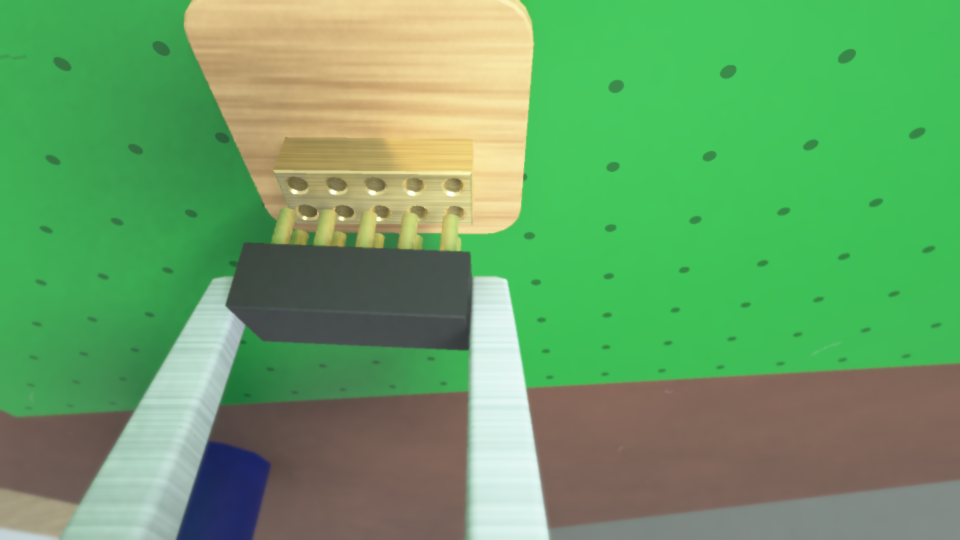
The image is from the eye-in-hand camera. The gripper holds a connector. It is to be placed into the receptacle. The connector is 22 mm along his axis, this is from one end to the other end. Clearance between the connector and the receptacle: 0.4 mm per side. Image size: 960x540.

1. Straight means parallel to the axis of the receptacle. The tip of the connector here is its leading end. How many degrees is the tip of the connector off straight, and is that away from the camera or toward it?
10°, toward the camera
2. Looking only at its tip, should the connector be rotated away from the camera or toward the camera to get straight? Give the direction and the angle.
Away from the camera, 10°
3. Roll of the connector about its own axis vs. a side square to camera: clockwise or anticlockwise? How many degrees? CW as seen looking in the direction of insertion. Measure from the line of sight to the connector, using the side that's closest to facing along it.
16° anticlockwise
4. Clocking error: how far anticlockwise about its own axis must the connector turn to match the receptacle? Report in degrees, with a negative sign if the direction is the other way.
0
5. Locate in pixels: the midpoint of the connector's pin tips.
(373, 226)
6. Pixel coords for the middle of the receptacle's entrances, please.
(378, 200)
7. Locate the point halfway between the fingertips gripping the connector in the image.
(362, 284)
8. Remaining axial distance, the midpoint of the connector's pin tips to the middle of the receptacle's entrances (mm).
7 mm
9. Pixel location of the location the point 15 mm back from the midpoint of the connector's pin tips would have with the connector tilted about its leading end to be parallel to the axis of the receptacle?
(362, 286)
